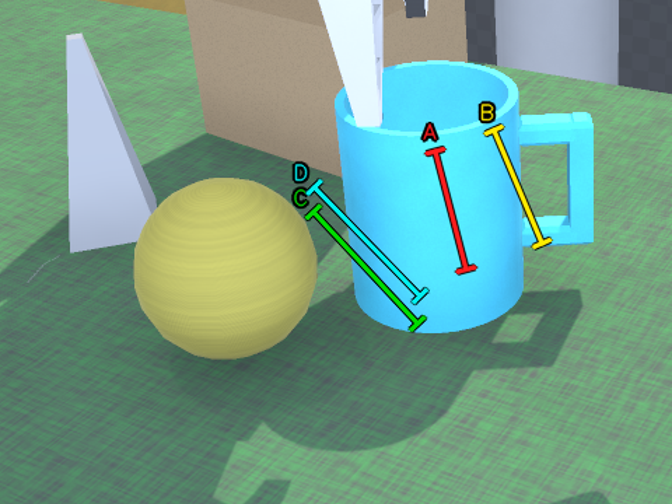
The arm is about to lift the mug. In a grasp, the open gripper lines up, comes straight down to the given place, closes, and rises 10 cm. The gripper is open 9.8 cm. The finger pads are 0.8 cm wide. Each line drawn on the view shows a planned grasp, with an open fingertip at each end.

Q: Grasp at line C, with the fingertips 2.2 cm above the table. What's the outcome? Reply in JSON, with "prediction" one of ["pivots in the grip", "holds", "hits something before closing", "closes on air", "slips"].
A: {"prediction": "slips"}
